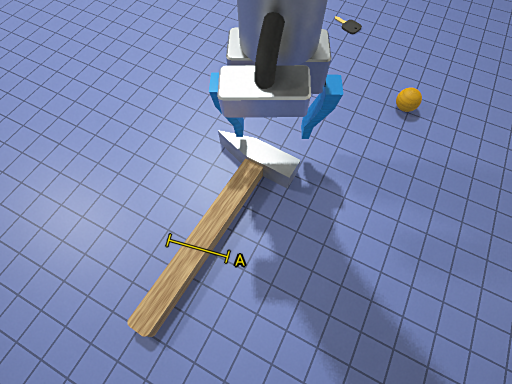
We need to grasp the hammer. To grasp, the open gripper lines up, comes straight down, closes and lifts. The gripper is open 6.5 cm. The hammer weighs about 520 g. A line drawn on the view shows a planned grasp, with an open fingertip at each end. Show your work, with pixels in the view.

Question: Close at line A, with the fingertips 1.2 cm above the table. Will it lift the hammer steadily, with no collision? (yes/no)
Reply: Open fingertips: (168, 240) and (227, 256)
Way in: clear.
The fingers overlap it by 0.8 cm from their tips.
Width at the pads: 2.9 cm
Once gripped, the pads press on it about 15° from head-on.
Weight: about 520 g
Center of mass: (256, 167), 11.5 cm horizontally from the middle of where it's gripped
That's more twist than the pads can resist.
Answer: no
